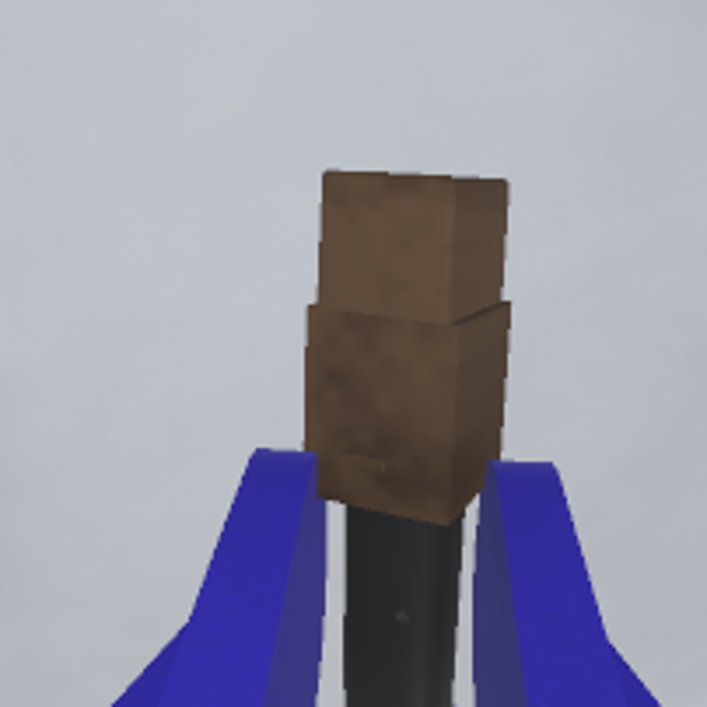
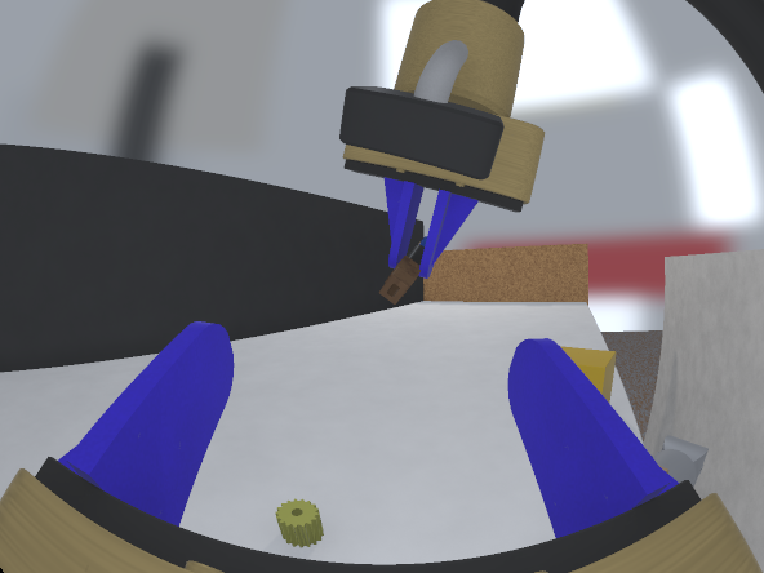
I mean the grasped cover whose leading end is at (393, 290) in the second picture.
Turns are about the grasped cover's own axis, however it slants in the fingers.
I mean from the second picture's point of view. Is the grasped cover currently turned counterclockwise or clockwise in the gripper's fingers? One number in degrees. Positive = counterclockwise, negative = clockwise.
-22
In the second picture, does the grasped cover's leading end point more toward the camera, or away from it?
Toward
